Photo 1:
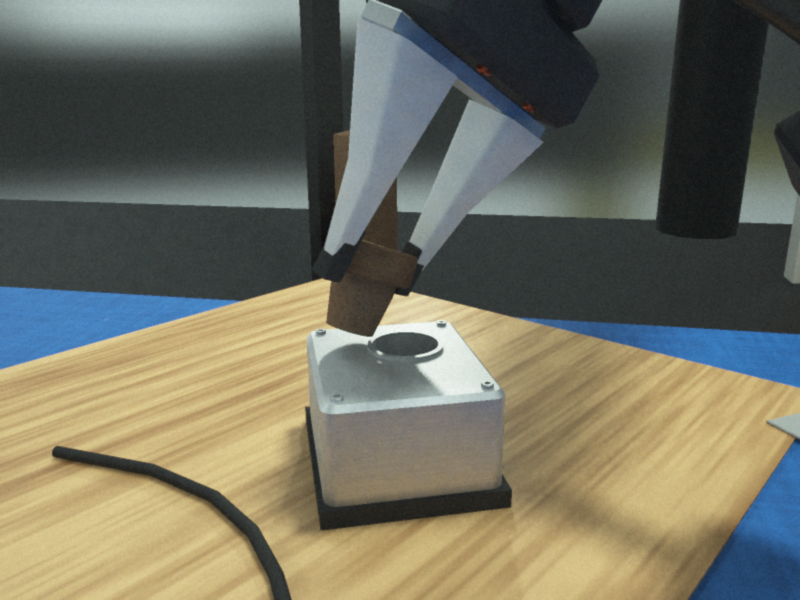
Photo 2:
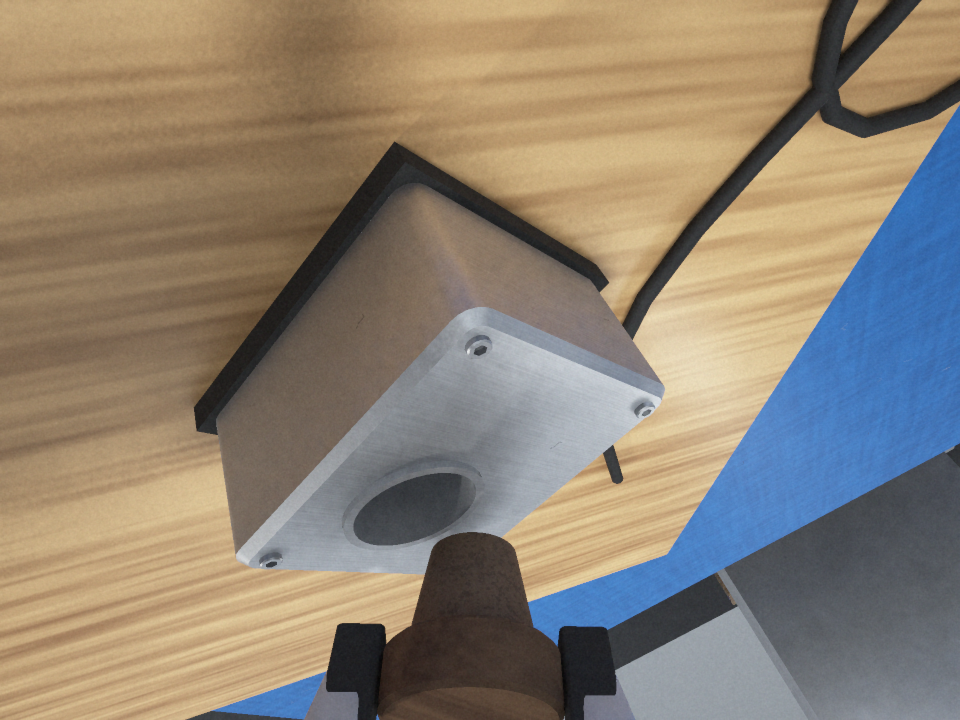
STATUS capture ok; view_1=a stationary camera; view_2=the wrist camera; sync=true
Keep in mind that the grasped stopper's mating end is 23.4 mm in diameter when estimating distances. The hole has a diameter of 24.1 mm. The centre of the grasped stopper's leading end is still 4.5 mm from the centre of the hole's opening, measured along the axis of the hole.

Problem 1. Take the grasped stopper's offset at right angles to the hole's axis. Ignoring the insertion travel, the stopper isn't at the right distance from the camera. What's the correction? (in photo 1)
Bring it closer to the camera.
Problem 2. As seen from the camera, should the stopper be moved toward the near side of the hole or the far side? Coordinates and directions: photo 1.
near
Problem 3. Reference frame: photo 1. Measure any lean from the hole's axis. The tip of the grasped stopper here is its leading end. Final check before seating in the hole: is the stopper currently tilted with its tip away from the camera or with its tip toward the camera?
It is tilted with its tip 12° toward the camera.
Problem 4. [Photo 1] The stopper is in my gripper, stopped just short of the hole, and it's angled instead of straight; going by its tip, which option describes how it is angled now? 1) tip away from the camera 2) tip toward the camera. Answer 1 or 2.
2
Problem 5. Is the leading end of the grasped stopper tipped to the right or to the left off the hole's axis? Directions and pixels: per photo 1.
left
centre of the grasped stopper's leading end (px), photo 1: [349, 329]
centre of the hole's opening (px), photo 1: [405, 343]
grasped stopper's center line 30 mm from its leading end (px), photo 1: [373, 250]
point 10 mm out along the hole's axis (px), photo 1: [405, 317]
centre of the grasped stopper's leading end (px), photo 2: [473, 555]
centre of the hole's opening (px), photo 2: [416, 511]
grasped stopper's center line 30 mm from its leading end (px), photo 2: [471, 708]
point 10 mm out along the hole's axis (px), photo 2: [432, 558]
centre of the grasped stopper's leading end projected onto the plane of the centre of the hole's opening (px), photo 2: [466, 536]
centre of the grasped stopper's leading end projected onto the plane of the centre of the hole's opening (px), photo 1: [349, 340]
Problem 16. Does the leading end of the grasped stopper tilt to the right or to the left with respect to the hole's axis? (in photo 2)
right
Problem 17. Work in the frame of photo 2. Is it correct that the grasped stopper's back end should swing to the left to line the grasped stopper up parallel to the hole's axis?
no
